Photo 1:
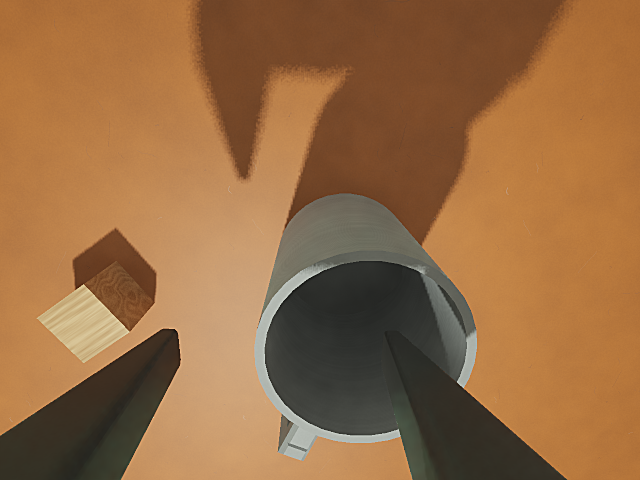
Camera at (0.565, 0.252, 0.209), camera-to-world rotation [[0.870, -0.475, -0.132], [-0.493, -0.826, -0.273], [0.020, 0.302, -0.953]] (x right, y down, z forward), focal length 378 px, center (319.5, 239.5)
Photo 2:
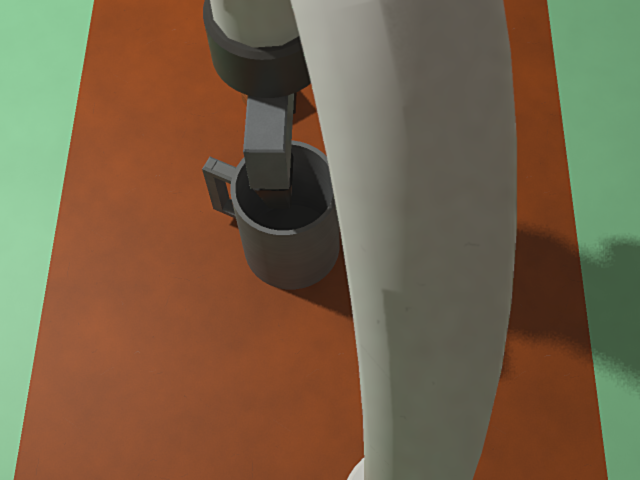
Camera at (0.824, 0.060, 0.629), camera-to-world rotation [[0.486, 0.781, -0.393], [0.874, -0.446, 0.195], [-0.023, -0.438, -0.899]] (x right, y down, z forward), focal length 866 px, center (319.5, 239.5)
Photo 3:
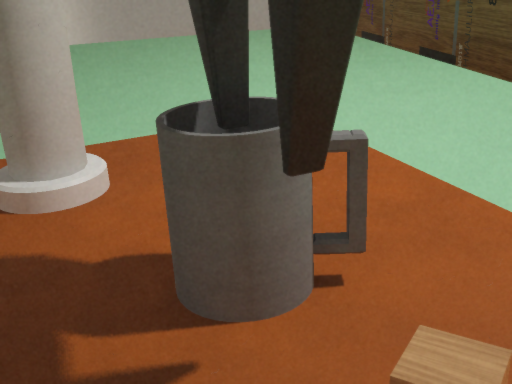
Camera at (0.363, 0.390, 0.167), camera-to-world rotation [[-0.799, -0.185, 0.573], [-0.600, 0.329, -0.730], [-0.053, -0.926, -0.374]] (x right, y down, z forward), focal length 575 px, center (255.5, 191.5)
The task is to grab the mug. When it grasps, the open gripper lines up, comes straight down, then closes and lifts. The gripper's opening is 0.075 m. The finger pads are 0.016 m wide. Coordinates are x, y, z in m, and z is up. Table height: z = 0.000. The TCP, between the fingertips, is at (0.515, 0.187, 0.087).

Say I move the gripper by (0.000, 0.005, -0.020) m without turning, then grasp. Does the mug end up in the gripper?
Yes

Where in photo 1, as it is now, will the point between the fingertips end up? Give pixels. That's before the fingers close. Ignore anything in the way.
(279, 310)

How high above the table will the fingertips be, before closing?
0.067 m

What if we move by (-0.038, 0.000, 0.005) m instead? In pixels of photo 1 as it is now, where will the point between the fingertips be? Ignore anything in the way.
(191, 400)

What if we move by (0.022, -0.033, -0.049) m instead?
(358, 321)

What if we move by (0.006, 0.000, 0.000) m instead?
(295, 340)

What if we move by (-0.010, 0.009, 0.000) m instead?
(245, 342)

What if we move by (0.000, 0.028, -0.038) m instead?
(256, 251)

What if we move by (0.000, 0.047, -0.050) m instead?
(236, 208)

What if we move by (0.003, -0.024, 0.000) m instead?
(320, 389)
